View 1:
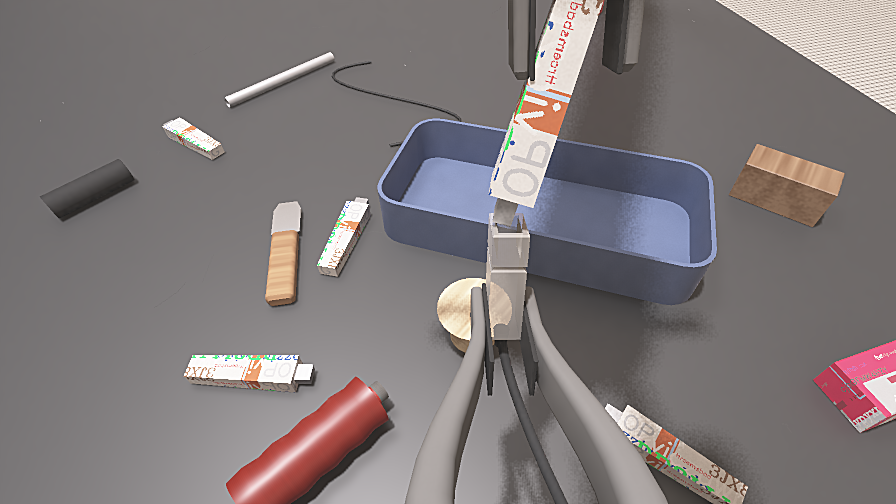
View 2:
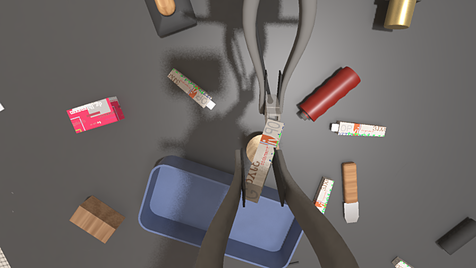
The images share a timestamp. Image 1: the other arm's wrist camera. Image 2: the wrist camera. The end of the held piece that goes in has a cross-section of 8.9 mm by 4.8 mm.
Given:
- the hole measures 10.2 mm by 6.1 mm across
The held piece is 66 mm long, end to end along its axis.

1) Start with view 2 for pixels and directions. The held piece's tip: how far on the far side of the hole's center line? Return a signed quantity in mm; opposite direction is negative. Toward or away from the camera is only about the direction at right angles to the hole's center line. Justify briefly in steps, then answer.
View 2: tip at (275, 125), hole at (273, 122)
View 1: tip at (501, 217), hole at (508, 223)
Let g be the gap along the axis, d the offset away from view 2's camera, and s the offset to the right in view 2
s ≈ 1.3 mm
In view 2 it looks 2.1 mm out along the axis: 0.5 g + 0.87 d - 0.01 s = 2.1
In view 1 it looks 1.4 mm out along the axis: 0.89 g + 0.42 d - 0.15 s = 1.4
Solving: g = 0.9 mm, d = 1.9 mm
=> 1.9

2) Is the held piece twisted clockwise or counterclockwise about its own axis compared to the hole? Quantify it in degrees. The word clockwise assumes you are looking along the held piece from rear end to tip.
Clockwise, 8°

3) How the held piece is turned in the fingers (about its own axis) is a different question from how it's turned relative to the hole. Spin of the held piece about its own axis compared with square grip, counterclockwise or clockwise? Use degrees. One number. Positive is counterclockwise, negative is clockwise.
-8

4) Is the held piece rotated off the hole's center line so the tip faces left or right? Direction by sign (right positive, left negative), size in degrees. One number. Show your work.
Tip at (275, 125)
50 mm back along its center line: (259, 171)
If it were straight, that would be at (283, 173)
The difference has a component of 23.4 px left
At about 1.89 px/mm, that's 23.4 / 1.89 = 12.4 mm
Its rear end leans asin(12.4 / 50) = 14° that way, so its tip points right
=> 14

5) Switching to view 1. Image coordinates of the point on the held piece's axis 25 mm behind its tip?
(533, 125)

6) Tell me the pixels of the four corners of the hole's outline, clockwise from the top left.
(495, 215), (517, 215), (522, 232), (498, 232)

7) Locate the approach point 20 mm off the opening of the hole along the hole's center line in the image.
(513, 149)

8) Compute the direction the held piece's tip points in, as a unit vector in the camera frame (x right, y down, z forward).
[-0.25, 0.84, 0.47]

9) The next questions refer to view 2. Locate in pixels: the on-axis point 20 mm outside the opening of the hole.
(275, 138)

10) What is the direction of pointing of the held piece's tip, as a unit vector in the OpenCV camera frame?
[0.29, -0.51, 0.81]

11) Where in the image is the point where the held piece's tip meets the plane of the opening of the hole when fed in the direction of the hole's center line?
(275, 124)

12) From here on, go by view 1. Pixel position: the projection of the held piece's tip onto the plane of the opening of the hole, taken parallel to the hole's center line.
(501, 220)

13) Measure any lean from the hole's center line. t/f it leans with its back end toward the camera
false

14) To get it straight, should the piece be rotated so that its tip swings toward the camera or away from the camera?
Away from the camera

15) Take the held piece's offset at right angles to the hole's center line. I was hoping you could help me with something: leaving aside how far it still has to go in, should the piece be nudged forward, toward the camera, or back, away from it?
forward

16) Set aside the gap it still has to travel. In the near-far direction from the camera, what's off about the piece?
It's too far from the camera.
